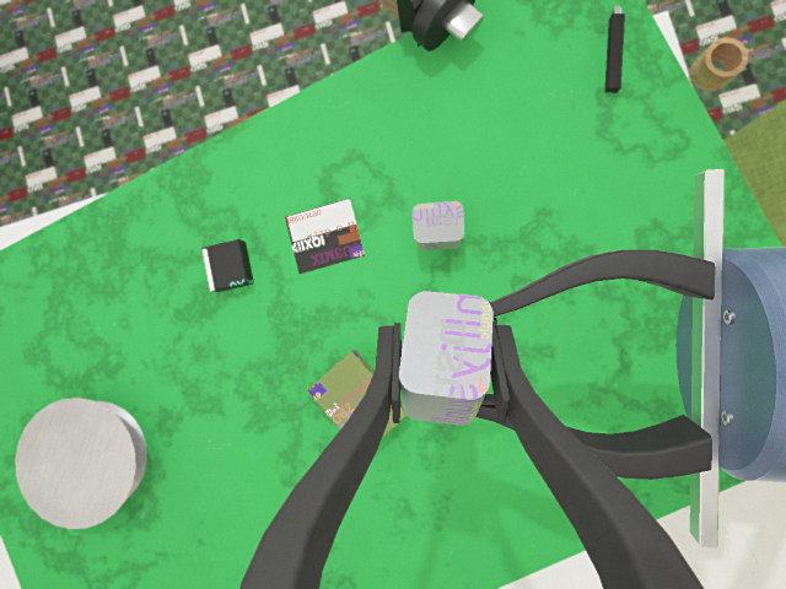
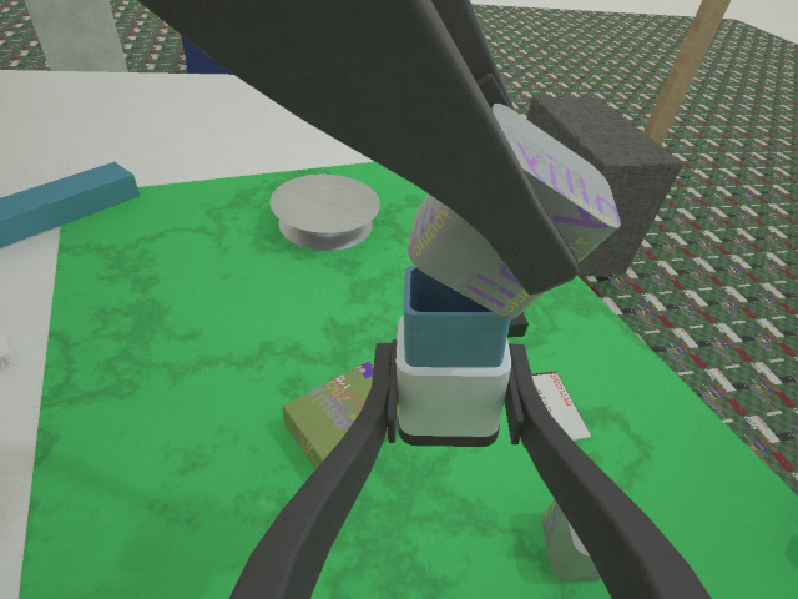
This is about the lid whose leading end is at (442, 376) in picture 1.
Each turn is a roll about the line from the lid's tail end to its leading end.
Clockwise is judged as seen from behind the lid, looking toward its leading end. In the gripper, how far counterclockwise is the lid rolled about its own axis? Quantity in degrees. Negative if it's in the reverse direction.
-7
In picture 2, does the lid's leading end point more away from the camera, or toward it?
Away
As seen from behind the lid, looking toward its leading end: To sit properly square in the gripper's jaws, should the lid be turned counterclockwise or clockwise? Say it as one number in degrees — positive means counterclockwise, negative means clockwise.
7
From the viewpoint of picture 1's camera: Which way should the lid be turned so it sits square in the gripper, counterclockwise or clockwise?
Counterclockwise
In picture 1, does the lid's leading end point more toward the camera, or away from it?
Away
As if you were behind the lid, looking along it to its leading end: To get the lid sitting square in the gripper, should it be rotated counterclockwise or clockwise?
Counterclockwise
